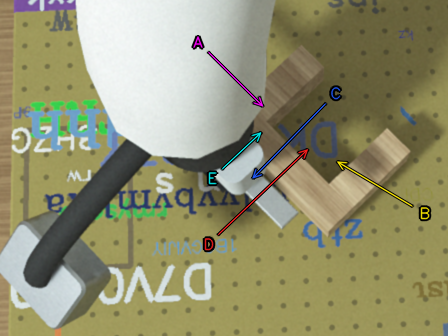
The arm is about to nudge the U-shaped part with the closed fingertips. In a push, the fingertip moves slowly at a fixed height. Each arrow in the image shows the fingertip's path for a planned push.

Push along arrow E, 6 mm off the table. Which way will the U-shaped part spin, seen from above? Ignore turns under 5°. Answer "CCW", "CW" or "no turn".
CW
